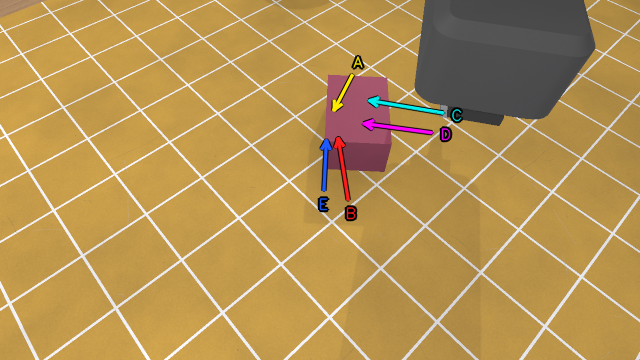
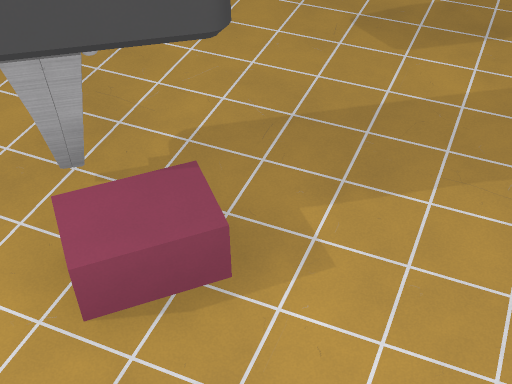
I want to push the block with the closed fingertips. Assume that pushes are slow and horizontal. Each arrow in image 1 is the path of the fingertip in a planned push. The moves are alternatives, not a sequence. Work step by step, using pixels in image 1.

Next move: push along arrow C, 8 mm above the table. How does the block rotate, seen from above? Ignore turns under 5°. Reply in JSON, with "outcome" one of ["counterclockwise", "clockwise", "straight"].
Center of mass: [355, 122]
Path: [442, 112] to [369, 100]
Looking along the push, its line passes 24 mm right of the center of mass.
Pushing on the right turns it counterclockwise.
Answer: {"outcome": "counterclockwise"}

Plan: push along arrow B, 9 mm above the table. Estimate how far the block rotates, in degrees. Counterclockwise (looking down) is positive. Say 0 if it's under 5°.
Center of mass: [355, 122]
Path: [348, 199] to [338, 138]
Looking along the push, its line passes 11 mm left of the center of mass.
Pushing on the left turns it clockwise.
Answer: -19

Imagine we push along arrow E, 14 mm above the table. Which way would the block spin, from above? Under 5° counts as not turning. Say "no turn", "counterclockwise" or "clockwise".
Center of mass: [355, 122]
Path: [323, 190] to [326, 140]
Looking along the push, its line passes 17 mm left of the center of mass.
Pushing on the left turns it clockwise.
Answer: clockwise
